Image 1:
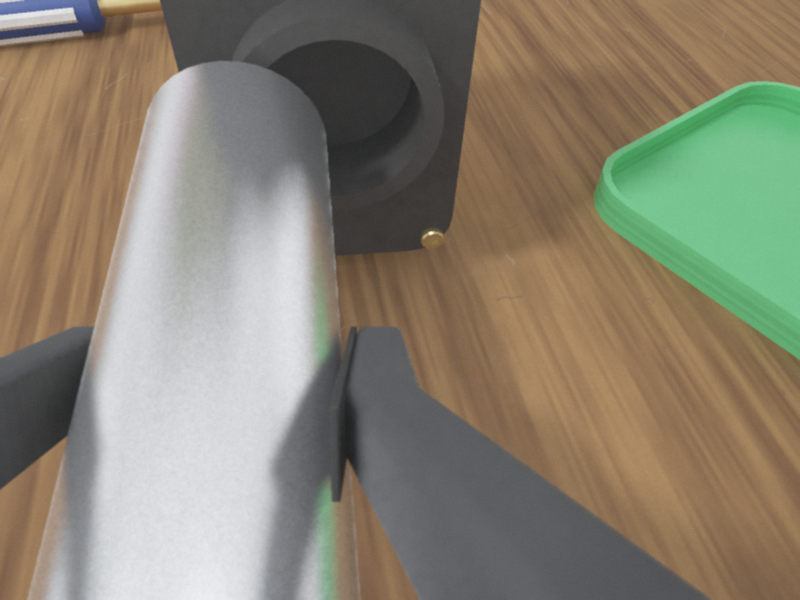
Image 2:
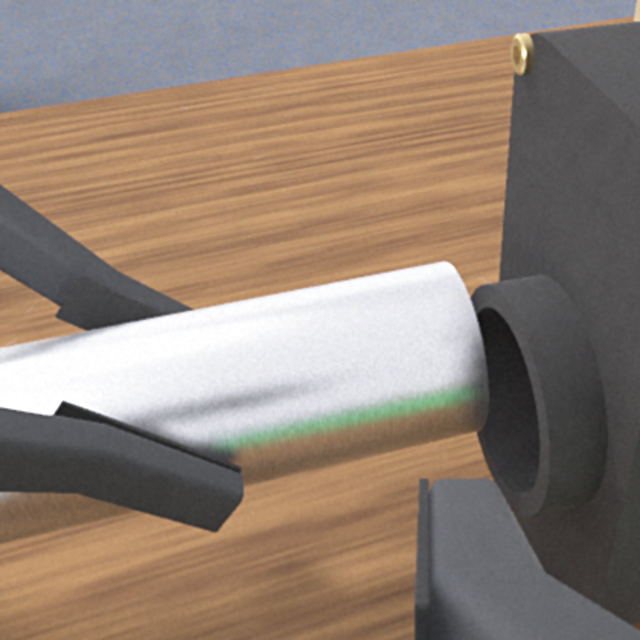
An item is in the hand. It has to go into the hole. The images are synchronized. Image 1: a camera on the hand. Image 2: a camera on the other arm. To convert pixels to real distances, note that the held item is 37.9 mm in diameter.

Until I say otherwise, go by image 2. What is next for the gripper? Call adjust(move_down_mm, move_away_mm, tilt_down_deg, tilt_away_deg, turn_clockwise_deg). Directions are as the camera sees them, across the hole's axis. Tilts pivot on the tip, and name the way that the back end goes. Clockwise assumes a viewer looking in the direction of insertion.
adjust(13.0, -17.2, -1, -1, 0)
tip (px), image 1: (238, 142)
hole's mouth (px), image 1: (337, 126)
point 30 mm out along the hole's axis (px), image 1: (345, 217)
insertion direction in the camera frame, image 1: [-0.11, -0.75, 0.65]
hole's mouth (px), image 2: (502, 402)
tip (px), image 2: (458, 347)
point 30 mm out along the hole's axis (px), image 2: (358, 431)
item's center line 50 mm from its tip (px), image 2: (231, 396)
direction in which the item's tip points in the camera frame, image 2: [0.95, -0.22, 0.21]
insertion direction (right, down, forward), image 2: [0.95, -0.20, 0.22]
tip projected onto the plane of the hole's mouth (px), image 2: (466, 346)
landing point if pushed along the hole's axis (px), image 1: (239, 137)
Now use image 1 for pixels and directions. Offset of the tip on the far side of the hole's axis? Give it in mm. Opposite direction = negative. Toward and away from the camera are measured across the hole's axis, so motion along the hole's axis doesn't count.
4.0
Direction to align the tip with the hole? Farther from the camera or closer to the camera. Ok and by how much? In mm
closer, 4.0 mm
